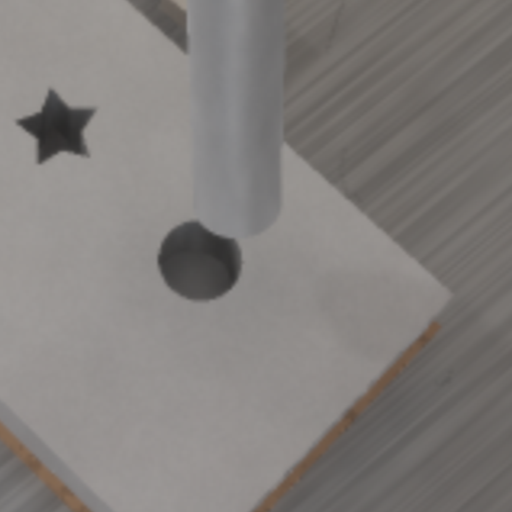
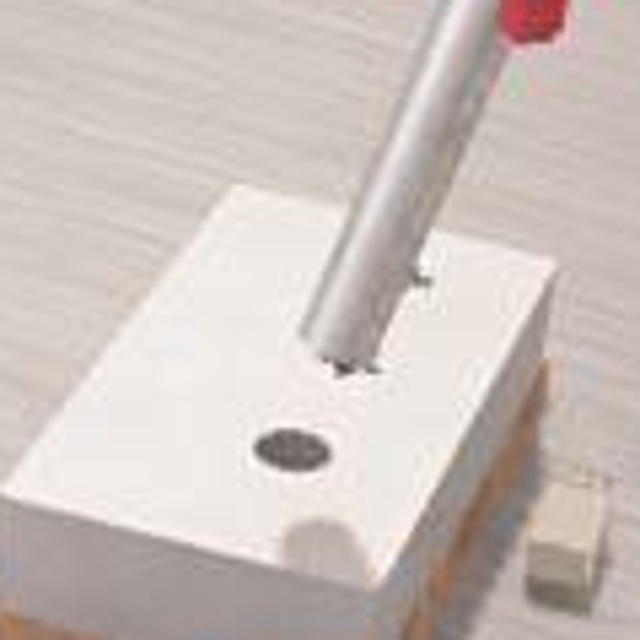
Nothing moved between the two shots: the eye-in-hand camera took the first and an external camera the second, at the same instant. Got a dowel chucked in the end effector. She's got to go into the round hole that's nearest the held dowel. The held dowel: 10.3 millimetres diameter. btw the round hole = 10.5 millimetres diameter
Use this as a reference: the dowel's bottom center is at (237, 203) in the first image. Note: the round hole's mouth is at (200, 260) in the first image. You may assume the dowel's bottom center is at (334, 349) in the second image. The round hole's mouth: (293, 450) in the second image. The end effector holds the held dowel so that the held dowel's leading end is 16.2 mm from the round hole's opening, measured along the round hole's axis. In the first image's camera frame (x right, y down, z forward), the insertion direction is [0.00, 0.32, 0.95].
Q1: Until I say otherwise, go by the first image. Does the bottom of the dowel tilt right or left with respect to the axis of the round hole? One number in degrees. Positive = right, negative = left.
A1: +10

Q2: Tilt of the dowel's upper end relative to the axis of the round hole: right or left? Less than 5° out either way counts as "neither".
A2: left

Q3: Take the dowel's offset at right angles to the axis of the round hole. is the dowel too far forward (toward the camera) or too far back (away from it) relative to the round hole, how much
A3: too far back, 3.3 mm

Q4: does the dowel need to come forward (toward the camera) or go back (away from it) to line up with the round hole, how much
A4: forward, 3.3 mm

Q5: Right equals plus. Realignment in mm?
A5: -2.4 mm

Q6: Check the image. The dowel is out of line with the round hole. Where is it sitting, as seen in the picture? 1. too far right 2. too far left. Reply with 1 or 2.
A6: 1

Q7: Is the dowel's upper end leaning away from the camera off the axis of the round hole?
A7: yes

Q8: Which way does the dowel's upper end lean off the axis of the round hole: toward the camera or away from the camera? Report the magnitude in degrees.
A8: 20° away

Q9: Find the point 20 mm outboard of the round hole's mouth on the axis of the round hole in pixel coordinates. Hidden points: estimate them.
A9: (212, 214)

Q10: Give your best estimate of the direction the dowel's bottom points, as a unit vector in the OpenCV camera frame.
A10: [0.07, 0.65, 0.76]

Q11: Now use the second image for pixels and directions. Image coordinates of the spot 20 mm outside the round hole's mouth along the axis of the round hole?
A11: (307, 313)

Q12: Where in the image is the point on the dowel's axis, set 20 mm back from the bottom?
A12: (397, 202)

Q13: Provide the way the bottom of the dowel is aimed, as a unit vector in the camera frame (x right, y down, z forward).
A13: [-0.39, 0.87, 0.31]

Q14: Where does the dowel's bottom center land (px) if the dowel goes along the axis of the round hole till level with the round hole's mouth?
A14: (321, 460)

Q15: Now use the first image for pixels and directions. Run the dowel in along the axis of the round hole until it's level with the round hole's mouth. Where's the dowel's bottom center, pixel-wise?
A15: (225, 241)
